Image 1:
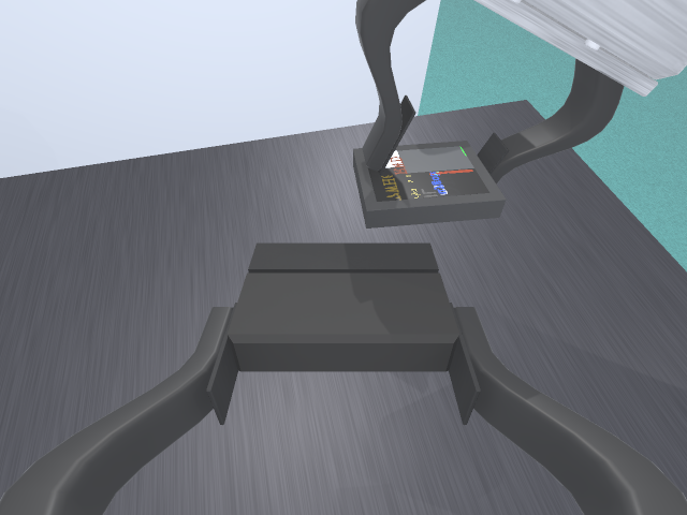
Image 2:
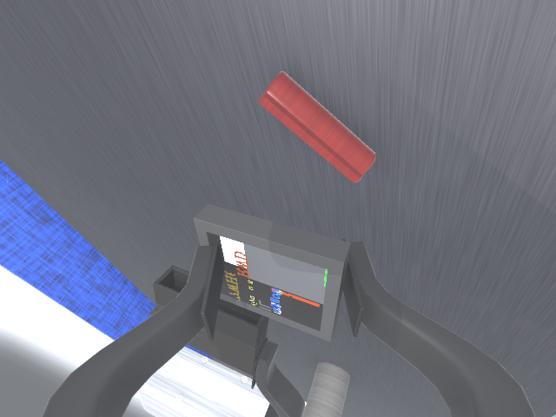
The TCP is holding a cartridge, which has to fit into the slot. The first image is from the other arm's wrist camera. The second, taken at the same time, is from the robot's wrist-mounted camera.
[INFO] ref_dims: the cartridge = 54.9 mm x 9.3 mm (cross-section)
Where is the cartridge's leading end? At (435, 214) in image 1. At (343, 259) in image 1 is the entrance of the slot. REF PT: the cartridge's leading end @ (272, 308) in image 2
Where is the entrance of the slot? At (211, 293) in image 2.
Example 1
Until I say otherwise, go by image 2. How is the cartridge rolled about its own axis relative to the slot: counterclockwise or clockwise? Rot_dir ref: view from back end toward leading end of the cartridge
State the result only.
clockwise

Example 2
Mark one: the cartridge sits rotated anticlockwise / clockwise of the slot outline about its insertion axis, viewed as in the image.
clockwise

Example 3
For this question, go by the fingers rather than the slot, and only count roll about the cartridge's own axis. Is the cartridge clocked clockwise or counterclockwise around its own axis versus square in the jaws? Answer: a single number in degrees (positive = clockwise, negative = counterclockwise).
24.6
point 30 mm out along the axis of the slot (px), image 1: (343, 217)
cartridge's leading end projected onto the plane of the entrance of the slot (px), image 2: (268, 334)
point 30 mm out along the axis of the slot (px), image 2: (210, 250)
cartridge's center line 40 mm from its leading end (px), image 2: (268, 244)
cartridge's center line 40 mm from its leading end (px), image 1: (412, 160)
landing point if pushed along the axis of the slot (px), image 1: (445, 241)

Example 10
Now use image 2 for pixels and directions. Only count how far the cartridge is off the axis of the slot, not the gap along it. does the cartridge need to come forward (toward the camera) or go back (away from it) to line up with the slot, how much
back, 22.8 mm

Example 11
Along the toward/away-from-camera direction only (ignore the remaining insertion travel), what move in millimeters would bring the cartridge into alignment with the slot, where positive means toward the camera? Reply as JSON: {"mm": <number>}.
{"mm": -22.8}

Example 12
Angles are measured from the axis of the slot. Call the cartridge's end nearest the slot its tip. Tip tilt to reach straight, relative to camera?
5.1° toward the camera.

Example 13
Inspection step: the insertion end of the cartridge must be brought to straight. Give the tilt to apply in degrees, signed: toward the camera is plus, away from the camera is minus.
5.1°
